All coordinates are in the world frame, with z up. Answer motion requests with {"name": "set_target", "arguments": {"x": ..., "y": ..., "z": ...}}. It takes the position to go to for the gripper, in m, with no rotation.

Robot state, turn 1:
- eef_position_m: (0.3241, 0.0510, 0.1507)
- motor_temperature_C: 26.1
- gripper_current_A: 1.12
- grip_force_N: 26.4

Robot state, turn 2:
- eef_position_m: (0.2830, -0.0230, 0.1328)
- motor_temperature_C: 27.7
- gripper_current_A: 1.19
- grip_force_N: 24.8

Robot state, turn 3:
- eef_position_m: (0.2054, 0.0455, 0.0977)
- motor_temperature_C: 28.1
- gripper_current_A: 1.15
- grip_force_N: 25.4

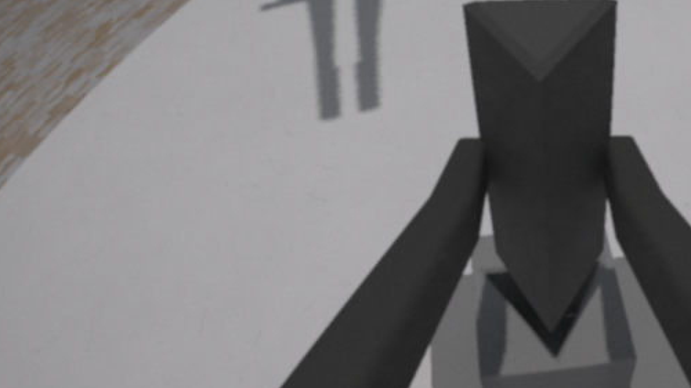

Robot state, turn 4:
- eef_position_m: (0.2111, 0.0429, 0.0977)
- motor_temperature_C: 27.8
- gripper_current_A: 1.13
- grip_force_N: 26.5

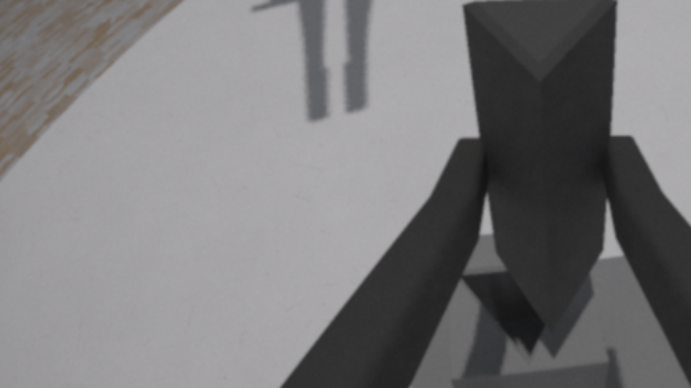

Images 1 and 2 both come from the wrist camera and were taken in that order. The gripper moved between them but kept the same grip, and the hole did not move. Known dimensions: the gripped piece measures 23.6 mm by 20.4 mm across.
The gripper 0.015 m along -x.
{"name": "set_target", "arguments": {"x": 0.1961, "y": 0.0429, "z": 0.0977}}
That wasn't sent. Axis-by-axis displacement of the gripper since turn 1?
(-0.1130, -0.0081, -0.0530)
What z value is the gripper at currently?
0.0977 m
